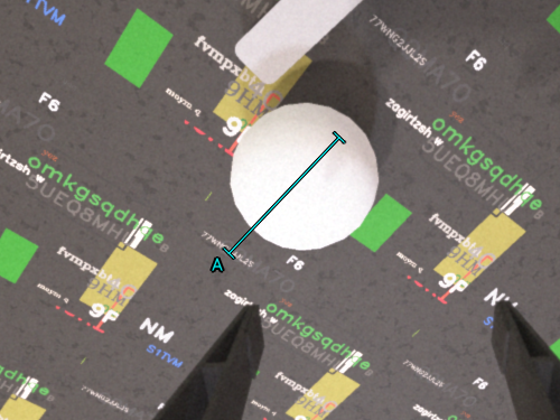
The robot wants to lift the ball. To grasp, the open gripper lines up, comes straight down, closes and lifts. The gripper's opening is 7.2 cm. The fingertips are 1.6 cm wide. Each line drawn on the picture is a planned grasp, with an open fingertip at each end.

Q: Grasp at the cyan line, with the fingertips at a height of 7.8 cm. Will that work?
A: No.
